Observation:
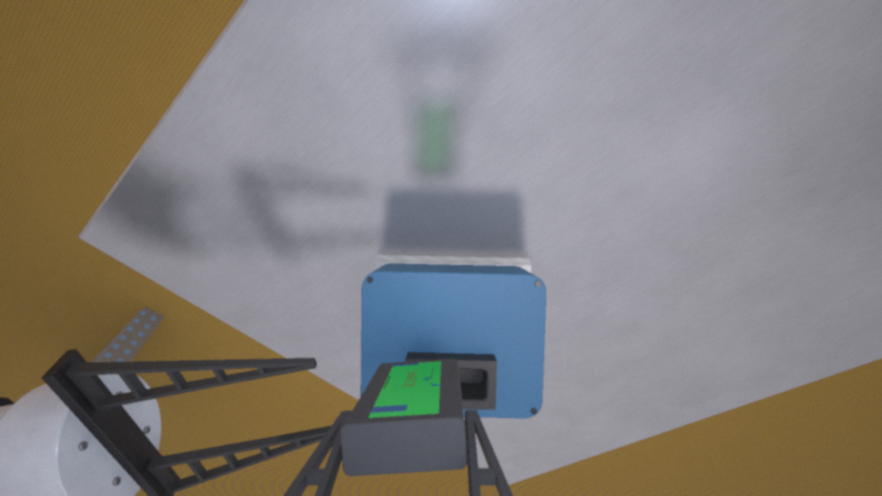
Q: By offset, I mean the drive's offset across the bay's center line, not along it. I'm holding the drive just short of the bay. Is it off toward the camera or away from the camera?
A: It's off toward the camera.
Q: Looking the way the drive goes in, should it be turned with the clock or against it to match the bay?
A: With it
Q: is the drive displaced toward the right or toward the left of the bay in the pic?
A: toward the left
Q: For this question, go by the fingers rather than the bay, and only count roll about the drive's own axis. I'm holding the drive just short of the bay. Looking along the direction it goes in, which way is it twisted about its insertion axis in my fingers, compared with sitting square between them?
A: Counterclockwise
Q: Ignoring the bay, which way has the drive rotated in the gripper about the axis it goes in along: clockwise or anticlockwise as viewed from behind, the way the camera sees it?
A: anticlockwise
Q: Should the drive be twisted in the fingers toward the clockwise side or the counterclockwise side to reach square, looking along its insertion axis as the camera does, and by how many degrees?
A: the clockwise side, 3 degrees
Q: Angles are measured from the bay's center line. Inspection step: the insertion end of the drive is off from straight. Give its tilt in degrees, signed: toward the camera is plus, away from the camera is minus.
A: -4°
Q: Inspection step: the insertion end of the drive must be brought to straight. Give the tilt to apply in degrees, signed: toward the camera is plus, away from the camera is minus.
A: 4°
